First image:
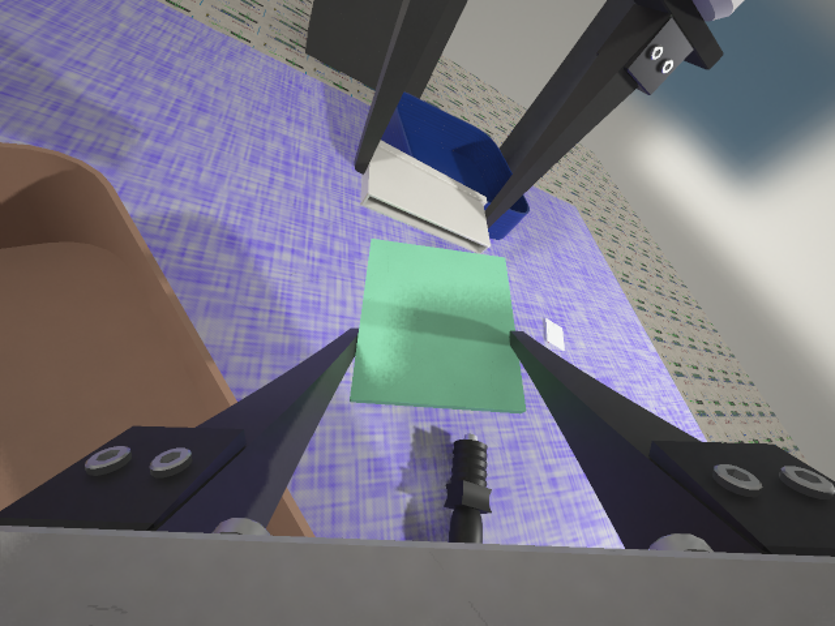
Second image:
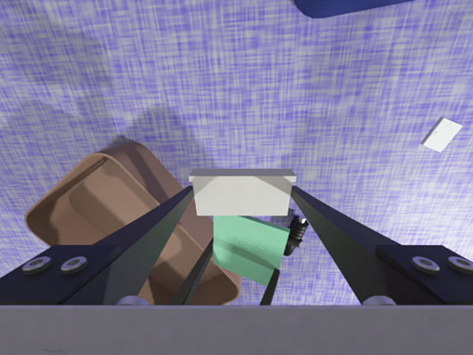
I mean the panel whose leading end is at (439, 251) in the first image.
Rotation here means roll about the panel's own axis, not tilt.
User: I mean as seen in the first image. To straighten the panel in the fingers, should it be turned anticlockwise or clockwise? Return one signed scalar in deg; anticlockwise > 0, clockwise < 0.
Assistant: 11
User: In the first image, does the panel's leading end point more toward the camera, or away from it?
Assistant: away
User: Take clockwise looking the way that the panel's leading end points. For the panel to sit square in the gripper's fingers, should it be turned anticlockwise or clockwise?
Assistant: anticlockwise
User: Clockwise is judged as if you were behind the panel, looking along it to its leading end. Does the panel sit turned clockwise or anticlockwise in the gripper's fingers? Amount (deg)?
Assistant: clockwise, 11°
